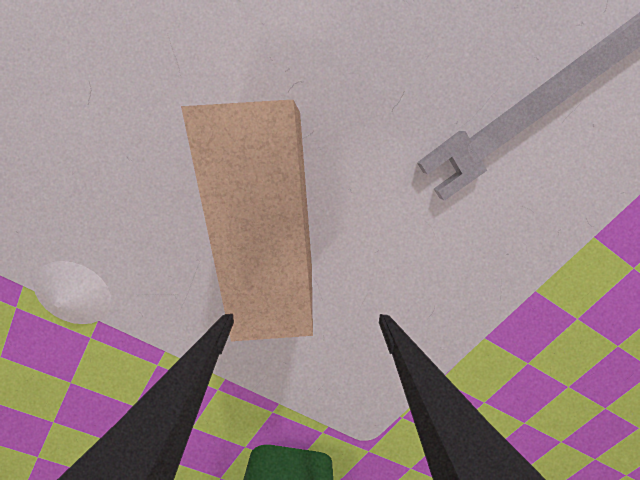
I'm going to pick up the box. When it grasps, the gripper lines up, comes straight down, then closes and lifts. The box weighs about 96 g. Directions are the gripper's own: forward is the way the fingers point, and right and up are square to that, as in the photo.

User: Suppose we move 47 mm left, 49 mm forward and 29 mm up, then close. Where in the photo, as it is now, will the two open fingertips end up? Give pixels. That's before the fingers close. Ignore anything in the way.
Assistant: (165, 219) and (280, 221)

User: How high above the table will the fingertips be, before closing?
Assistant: 49 mm

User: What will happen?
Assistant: A finger hits the box on the way in.

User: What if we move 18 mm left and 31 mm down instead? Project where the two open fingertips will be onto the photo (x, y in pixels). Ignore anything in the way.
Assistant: (199, 372) and (334, 371)

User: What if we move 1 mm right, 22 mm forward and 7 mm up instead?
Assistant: (244, 279) and (371, 280)
